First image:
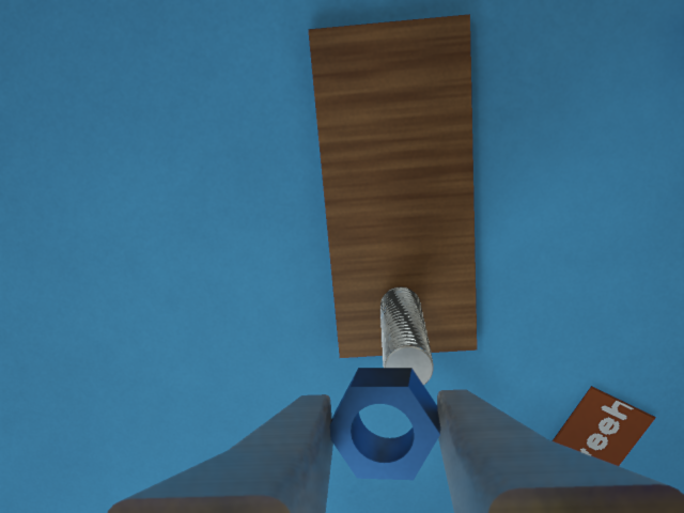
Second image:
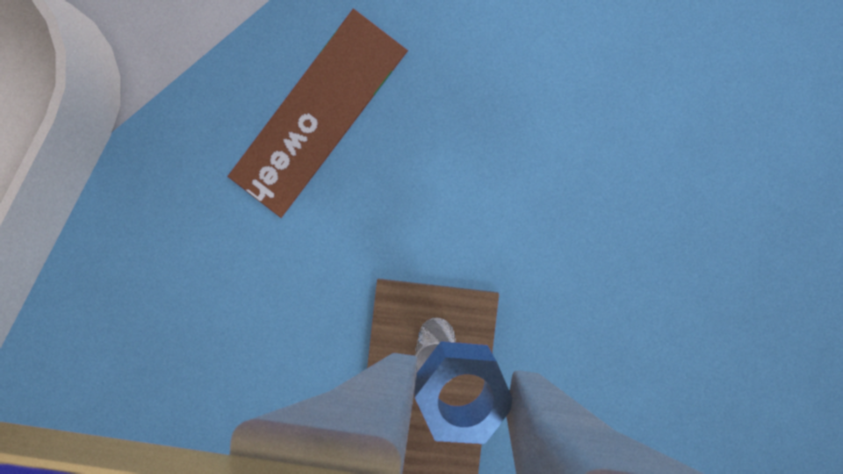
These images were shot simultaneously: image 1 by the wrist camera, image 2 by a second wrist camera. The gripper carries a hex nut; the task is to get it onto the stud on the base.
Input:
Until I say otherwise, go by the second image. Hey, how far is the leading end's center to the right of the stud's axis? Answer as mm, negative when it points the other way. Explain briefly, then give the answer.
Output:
Leading end at (458, 381), stud at (435, 364)
Gap along the axis ≈ 13.5 mm
Pushed straight on, it lands at (456, 364)
Its miss has a component of 20.9 px to the right
Scale that way ≈ 4.54 px/mm
Offset = 20.9 / 4.54 = 4.6 mm
So: 4.6

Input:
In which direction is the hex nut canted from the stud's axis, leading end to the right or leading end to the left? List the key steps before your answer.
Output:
Leading end at (458, 381)
10 mm back along its center line: (467, 405)
If it were straight, that would be at (460, 397)
The difference has a component of 6.6 px to the right
At about 5.64 px/mm, that's 6.6 / 5.64 = 1.2 mm
Its back end leans asin(1.2 / 10) = 7° that way, so its leading end points to the left
So: Left

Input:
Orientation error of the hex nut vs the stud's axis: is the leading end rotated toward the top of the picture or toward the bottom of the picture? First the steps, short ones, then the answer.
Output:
Leading end at (458, 381)
10 mm back along its center line: (467, 405)
If it were straight, that would be at (460, 397)
The difference has a component of 7.6 px toward the bottom of the picture
At about 5.58 px/mm, that's 7.6 / 5.58 = 1.4 mm
Its back end leans asin(1.4 / 10) = 8° that way, so its leading end points toward the top of the picture
So: Up

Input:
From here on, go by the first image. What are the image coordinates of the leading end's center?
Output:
(387, 410)

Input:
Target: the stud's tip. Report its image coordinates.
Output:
(408, 368)

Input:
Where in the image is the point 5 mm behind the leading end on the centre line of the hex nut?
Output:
(384, 423)

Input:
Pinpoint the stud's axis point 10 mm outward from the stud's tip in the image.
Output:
(412, 395)

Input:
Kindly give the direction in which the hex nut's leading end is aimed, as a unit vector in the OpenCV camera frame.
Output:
[0.18, -0.19, 0.96]

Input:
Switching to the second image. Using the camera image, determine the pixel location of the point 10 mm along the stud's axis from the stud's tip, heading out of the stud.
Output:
(435, 377)

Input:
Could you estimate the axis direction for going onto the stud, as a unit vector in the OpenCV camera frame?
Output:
[0.03, -0.03, 1.00]

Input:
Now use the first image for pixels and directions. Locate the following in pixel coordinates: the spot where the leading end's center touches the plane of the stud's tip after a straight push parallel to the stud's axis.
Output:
(385, 373)
